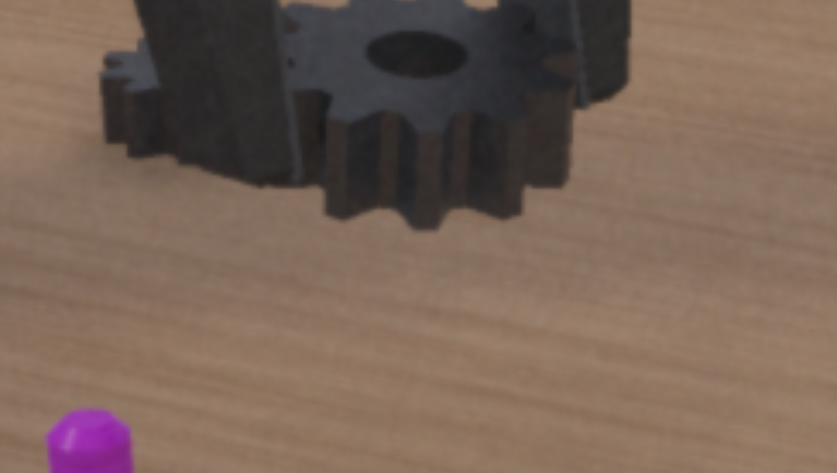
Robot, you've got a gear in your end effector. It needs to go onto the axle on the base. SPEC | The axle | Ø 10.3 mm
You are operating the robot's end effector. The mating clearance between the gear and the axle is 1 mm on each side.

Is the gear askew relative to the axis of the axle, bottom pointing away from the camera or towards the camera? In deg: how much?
8.7° away
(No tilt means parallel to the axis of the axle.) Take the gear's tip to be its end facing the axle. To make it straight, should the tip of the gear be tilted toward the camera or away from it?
The tip should be tilted 8.7° toward the camera.
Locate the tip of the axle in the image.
(87, 419)
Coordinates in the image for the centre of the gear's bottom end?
(412, 150)
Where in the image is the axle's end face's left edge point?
(61, 420)
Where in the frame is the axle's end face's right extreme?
(112, 417)
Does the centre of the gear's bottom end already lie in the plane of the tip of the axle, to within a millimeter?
no
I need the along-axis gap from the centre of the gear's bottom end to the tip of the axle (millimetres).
31.7
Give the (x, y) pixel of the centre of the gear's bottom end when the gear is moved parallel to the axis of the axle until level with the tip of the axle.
(424, 394)
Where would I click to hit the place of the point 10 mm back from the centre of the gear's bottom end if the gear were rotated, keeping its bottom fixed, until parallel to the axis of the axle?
(407, 71)
